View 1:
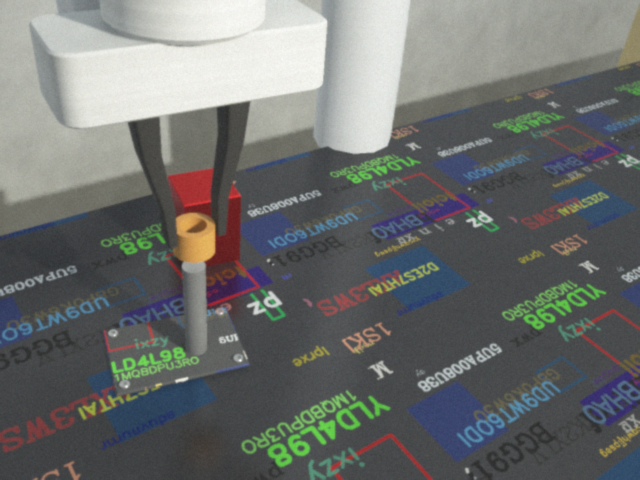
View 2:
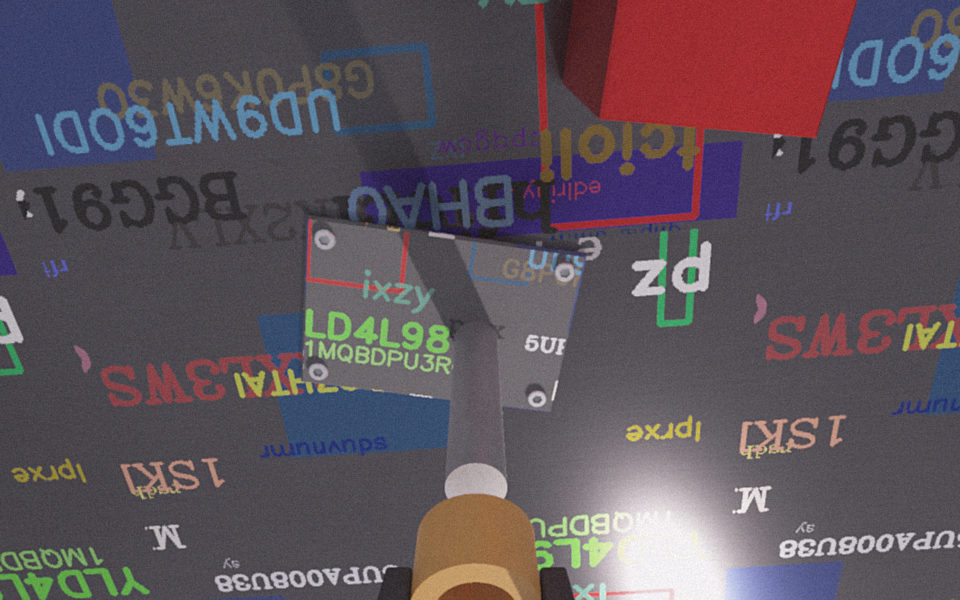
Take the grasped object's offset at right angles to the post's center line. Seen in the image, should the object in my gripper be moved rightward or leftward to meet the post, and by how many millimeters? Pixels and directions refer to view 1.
Leftward, 0.6 mm
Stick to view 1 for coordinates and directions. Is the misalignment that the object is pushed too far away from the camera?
No
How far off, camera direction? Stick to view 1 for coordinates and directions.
1.6 mm too close to the camera.
